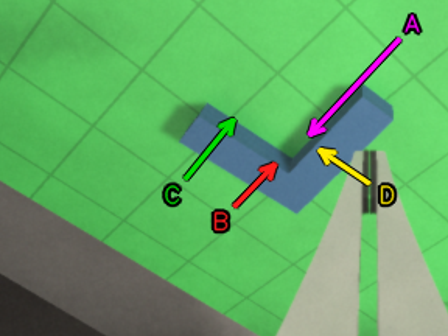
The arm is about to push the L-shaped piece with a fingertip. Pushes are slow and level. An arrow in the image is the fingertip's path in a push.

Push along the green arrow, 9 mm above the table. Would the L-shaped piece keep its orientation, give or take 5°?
No
